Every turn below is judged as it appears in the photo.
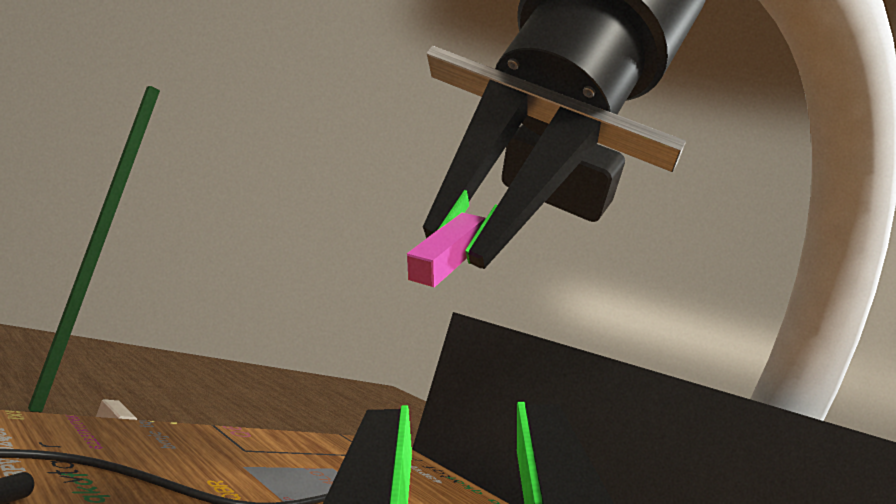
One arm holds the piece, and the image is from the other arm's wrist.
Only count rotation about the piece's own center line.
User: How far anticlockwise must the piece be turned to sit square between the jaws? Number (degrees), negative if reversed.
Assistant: -14
